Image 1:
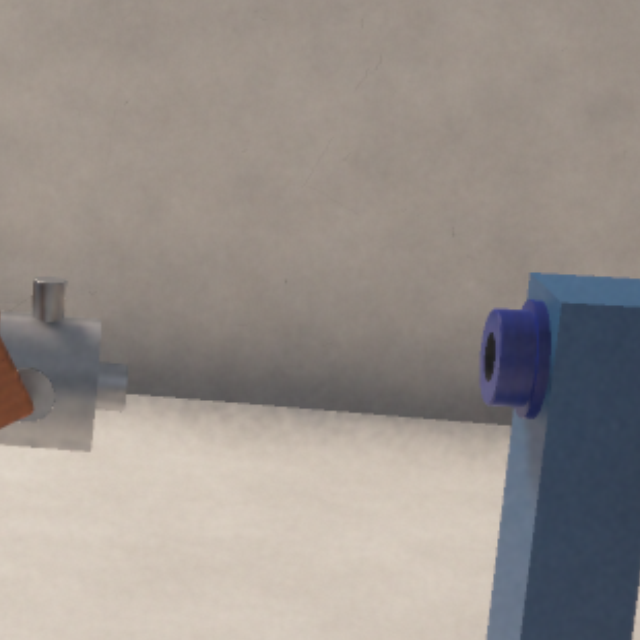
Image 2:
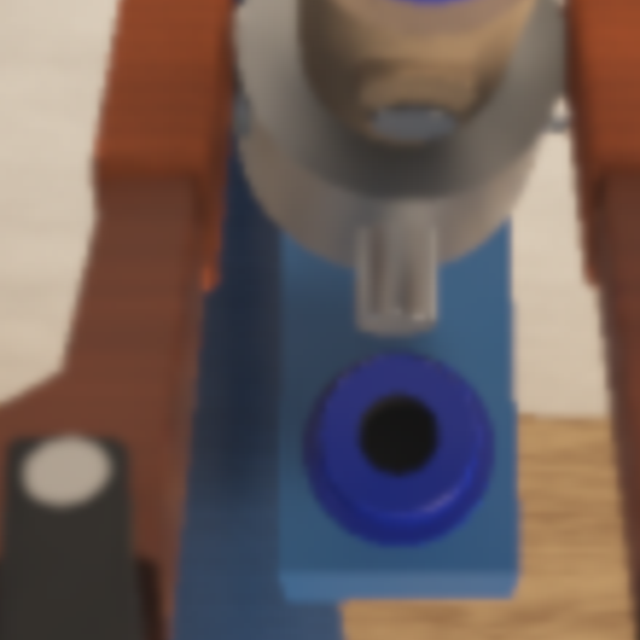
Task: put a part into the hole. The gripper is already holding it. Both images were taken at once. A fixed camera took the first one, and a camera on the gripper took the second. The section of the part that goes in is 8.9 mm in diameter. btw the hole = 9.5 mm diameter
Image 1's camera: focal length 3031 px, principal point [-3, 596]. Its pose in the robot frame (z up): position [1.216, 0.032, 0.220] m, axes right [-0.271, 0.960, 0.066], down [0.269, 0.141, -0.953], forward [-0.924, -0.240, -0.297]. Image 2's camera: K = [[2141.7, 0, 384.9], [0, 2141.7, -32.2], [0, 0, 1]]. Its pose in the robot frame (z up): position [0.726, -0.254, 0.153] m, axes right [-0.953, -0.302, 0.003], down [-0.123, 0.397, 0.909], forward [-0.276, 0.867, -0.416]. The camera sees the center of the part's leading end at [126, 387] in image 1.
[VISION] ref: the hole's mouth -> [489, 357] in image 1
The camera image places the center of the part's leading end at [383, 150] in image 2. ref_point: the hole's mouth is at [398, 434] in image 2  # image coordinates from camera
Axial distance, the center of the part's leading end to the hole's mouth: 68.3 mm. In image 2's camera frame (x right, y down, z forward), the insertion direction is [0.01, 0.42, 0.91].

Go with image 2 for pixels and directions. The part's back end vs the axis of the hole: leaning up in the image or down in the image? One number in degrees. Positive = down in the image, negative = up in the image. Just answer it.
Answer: 0

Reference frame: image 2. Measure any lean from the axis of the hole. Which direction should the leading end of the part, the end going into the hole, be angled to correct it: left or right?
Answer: right

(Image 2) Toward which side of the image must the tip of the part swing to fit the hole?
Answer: Right

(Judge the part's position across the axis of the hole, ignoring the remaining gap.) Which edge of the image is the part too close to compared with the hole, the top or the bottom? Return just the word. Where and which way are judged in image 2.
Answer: top

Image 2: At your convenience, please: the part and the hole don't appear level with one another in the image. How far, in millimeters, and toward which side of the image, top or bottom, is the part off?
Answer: Toward the top, 10 mm
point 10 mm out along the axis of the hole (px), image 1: [437, 354]
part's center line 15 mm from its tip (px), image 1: [46, 381]
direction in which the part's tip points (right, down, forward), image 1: [1.00, 0.08, -0.01]
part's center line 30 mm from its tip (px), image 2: [408, 15]
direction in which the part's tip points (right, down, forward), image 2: [-0.06, 0.41, 0.91]
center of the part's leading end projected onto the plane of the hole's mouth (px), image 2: [388, 351]
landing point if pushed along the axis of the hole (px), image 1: [485, 407]
